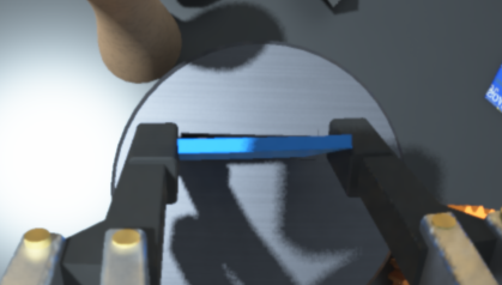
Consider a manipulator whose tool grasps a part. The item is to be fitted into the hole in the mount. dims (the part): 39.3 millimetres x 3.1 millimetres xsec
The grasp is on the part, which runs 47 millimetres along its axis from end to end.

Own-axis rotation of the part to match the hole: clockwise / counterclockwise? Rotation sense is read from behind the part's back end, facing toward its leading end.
clockwise
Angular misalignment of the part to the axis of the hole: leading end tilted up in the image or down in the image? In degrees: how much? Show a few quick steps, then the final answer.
Leading end at (243, 153)
30 mm back along its center line: (256, 148)
If it were straight, that would be at (254, 148)
The difference has a component of 0.0 px down in the image
At about 3.92 px/mm, that's 0.0 / 3.92 = 0.0 mm
Its back end leans asin(0.0 / 30) = 0° that way
Answer: 0°
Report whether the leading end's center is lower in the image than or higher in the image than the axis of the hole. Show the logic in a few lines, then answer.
Leading end at (243, 153), hole at (246, 143)
Gap along the axis ≈ 2.9 mm
Pushed straight in, it lands at (242, 154)
Its miss has a component of 11.0 px down in the image
Scale that way ≈ 3.14 px/mm
Offset = 11.0 / 3.14 = 3.5 mm
Answer: lower
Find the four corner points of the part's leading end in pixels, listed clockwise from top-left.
(179, 149), (304, 146), (304, 156), (179, 159)
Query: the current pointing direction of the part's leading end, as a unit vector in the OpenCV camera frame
[-0.02, 0.18, 0.98]
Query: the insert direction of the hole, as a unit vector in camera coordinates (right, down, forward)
[0.00, 0.18, 0.98]
